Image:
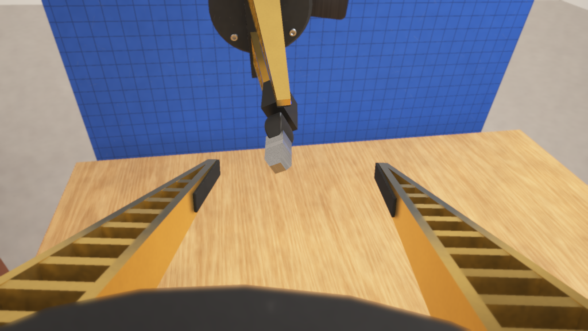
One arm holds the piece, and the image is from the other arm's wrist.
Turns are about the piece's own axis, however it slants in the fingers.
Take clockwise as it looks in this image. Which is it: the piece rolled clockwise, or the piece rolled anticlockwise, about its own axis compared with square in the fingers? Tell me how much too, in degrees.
Anticlockwise, 26°
